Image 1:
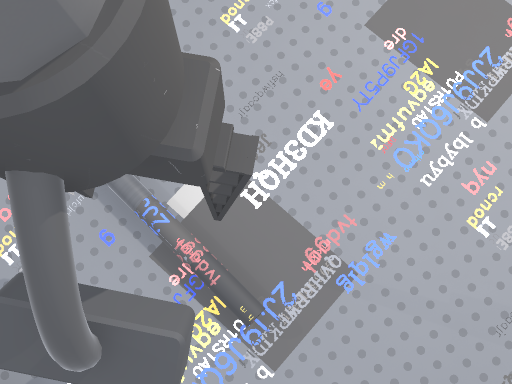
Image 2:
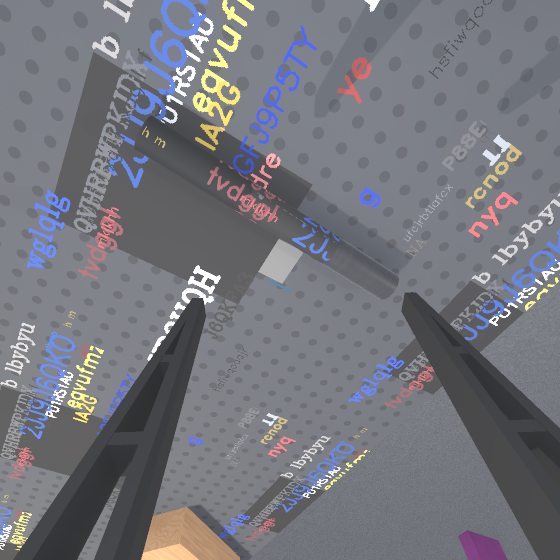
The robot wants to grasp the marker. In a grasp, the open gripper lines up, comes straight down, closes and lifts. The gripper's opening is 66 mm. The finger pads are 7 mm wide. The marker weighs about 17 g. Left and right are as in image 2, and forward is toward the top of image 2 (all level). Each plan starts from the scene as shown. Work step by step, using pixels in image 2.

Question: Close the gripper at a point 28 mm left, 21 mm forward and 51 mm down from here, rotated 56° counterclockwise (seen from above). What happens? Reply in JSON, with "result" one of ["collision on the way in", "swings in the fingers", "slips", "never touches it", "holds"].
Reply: Open fingertips: (198, 257) and (272, 129)
Their height above the table: 21 mm
Way in: clear.
Between the pads: nothing. They close 5 mm short of it.
Answer: {"result": "never touches it"}

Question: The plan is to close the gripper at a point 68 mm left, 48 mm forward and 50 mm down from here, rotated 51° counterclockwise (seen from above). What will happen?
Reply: Open fingertips: (87, 199) and (164, 53)
Their height above the table: 22 mm
Way in: clear.
Between the pads: nothing. They close 6 mm short of it.
Answer: The fingers miss it, and close on air.

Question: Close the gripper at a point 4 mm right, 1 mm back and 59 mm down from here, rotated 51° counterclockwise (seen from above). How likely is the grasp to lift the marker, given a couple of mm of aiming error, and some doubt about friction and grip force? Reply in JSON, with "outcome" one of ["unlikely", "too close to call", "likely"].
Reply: Open fingertips: (261, 286) and (349, 184)
Their height above the table: 14 mm
Way in: clear.
The fingers overlap it by 2 mm from their tips.
They meet a corner or a slope.
That's too steep for friction to hold.
Answer: {"outcome": "unlikely"}
